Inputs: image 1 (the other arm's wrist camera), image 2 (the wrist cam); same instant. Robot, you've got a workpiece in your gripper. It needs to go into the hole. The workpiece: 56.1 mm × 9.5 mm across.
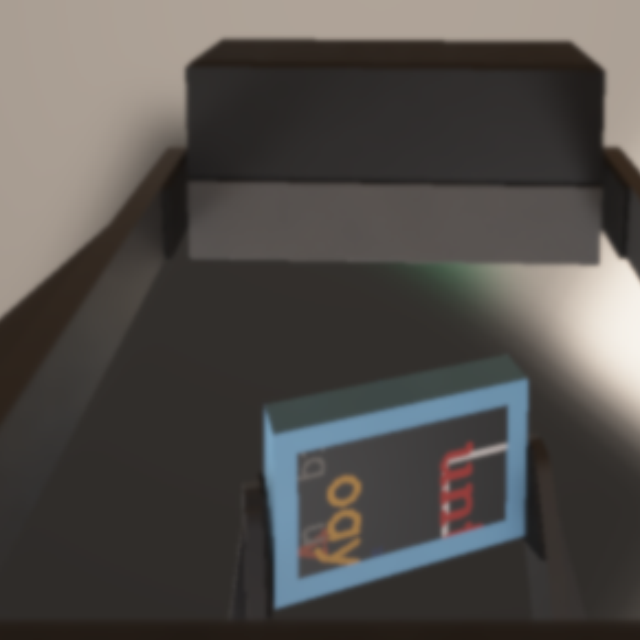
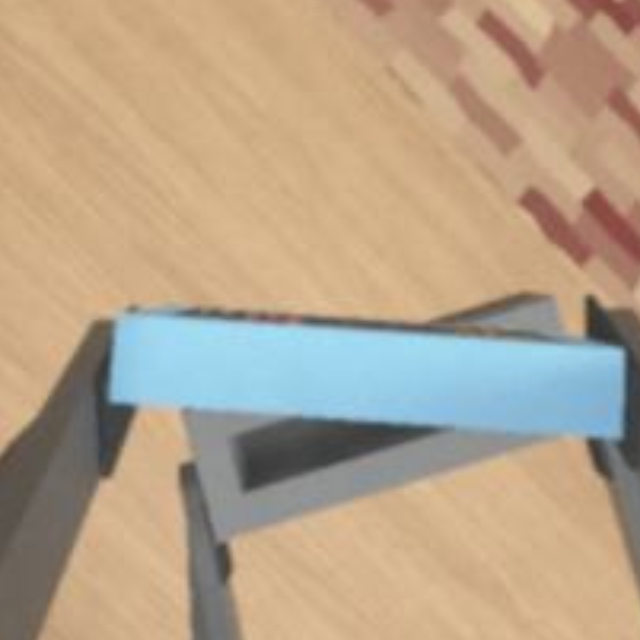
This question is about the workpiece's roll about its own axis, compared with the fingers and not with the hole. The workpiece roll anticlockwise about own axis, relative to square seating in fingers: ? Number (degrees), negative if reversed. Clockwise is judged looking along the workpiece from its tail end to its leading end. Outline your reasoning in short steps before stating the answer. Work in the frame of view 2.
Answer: Across its leading end, its midline runs from (165, 337) to (557, 365)
Square in the fingers, that would run from (164, 355) to (557, 347)
So it's rolled about 5° clockwise
=> -5
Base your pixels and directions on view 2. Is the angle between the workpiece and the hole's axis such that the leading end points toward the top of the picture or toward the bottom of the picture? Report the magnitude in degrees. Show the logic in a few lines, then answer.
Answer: Leading end at (359, 351)
30 mm back along its center line: (364, 370)
If it were straight, that would be at (364, 370)
The difference has a component of 0.8 px toward the top of the picture
At about 8.83 px/mm, that's 0.8 / 8.83 = 0.1 mm
Its tail end leans asin(0.1 / 30) = 0° that way
=> 0 degrees
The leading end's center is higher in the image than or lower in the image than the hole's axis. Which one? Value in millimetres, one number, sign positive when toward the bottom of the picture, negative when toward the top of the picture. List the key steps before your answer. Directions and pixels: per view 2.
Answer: Leading end at (359, 351), hole at (387, 418)
Gap along the axis ≈ 41.8 mm
Pushed straight in, it lands at (355, 333)
Its miss has a component of 84.2 px toward the top of the picture
Scale that way ≈ 5.73 px/mm
Offset = 84.2 / 5.73 = 14.7 mm
=> -14.7
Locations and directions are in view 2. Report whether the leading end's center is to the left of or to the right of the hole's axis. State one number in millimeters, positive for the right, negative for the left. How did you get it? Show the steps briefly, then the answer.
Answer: Leading end at (359, 351), hole at (387, 418)
Gap along the axis ≈ 41.8 mm
Pushed straight in, it lands at (355, 333)
Its miss has a component of 31.3 px to the left
Scale that way ≈ 5.59 px/mm
Offset = 31.3 / 5.59 = 5.6 mm
=> -5.6
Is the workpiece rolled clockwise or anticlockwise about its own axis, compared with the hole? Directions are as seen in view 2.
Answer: Clockwise
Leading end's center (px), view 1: (399, 391)
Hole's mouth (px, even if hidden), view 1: (393, 233)
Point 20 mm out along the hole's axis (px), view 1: (393, 335)
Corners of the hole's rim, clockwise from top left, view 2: (226, 436), (530, 343), (548, 399), (242, 493)
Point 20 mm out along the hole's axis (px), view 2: (392, 435)
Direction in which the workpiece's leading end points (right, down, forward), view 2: [0.03, 0.17, 0.98]
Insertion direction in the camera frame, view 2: [0.03, 0.17, 0.99]
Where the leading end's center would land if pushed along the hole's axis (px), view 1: (400, 201)
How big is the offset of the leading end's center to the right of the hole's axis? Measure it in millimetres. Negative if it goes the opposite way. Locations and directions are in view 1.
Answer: 1.3
